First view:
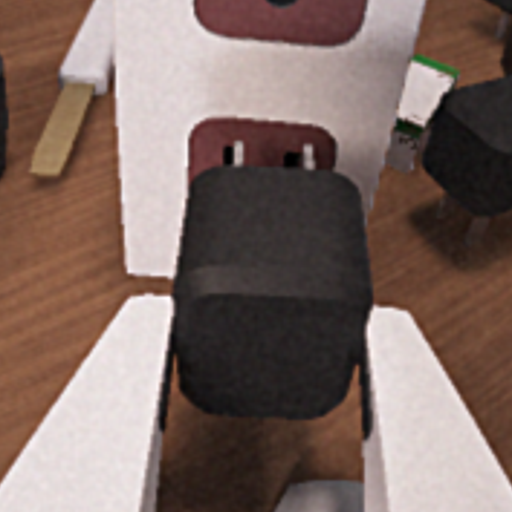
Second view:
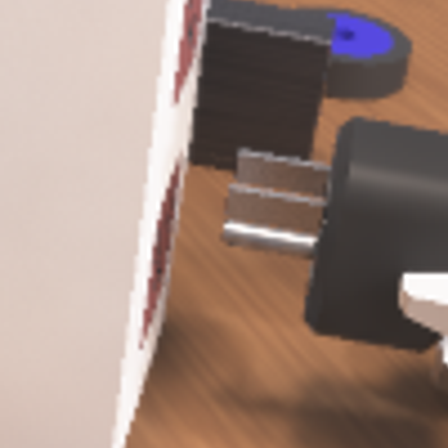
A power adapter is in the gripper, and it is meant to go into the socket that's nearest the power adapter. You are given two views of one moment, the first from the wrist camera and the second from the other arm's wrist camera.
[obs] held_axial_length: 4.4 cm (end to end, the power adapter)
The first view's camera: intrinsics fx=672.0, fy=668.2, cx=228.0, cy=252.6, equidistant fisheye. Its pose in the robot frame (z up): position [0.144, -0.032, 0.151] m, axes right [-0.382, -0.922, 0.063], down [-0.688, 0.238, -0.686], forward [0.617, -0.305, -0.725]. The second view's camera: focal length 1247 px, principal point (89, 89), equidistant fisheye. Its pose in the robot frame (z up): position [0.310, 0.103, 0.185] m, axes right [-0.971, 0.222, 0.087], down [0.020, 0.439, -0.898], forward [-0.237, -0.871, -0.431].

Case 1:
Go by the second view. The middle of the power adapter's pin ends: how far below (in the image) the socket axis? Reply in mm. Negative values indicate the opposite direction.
-10.4
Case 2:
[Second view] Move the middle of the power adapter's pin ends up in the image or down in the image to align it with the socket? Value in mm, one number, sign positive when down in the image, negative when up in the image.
10.4
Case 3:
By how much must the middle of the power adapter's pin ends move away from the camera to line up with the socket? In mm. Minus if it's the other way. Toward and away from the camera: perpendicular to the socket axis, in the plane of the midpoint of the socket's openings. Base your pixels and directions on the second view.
4.4
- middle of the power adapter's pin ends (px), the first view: (271, 176)
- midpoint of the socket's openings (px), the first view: (258, 182)
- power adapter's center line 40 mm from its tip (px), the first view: (267, 345)
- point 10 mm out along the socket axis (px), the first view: (257, 214)
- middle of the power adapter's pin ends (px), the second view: (227, 205)
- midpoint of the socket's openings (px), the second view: (161, 249)
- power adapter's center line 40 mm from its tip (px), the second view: (437, 243)
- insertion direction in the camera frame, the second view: [-0.97, -0.17, 0.17]
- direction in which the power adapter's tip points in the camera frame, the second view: [-0.97, -0.17, 0.17]
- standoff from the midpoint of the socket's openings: 11.0 mm
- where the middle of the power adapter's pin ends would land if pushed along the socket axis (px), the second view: (170, 195)
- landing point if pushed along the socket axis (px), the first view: (271, 142)
